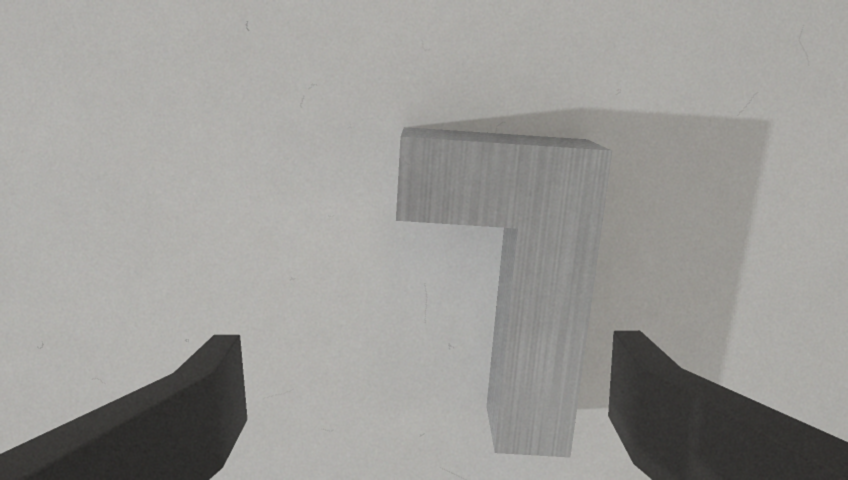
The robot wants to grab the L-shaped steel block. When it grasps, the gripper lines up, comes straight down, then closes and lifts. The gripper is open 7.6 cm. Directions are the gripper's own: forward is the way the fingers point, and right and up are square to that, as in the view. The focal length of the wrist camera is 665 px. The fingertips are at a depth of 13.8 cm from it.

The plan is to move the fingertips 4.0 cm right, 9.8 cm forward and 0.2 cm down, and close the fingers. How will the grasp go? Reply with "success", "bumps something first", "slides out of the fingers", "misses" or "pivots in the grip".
success
